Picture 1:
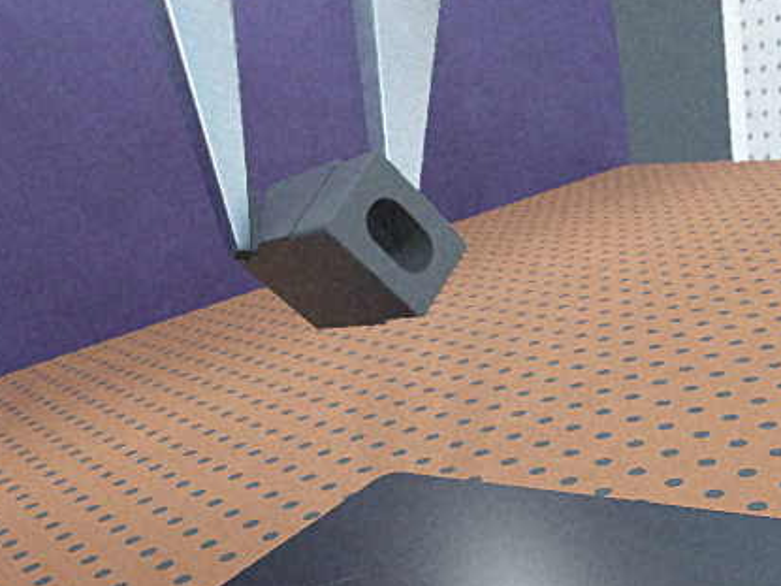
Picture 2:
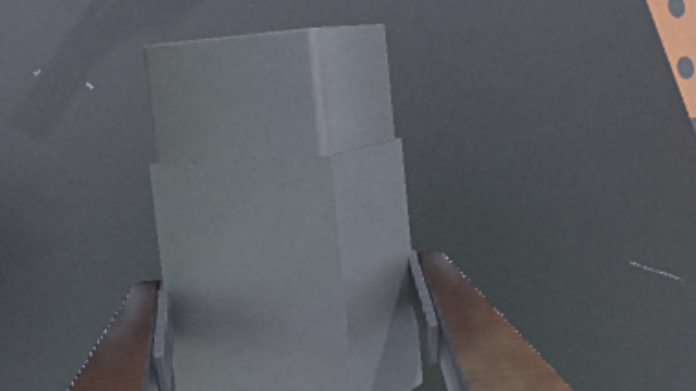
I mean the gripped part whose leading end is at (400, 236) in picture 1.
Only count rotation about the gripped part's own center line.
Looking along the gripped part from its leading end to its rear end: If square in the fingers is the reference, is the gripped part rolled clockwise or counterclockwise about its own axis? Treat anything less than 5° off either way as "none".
Clockwise

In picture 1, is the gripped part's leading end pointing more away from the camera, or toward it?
Toward

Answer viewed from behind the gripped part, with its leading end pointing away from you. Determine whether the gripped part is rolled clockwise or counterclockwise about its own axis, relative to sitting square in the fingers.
Counterclockwise
